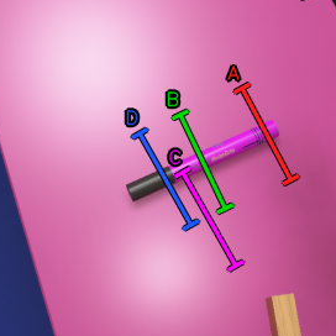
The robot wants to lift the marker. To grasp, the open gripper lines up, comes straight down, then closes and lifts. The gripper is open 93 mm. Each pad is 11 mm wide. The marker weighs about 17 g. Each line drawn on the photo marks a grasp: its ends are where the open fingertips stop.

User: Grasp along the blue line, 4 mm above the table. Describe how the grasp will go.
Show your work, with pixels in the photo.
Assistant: Open fingertips: (139, 133) and (191, 224)
Way in: clear.
The fingers overlap it by 12 mm from their tips.
Width at the pads: 16 mm
Once gripped, the pads press on it head-on.
Weight: about 17 g
Center of mass: (202, 160), 36 mm horizontally from the middle of where it's gripped
The pads can hold that.
Answer: It's held firmly, and lifts cleanly.
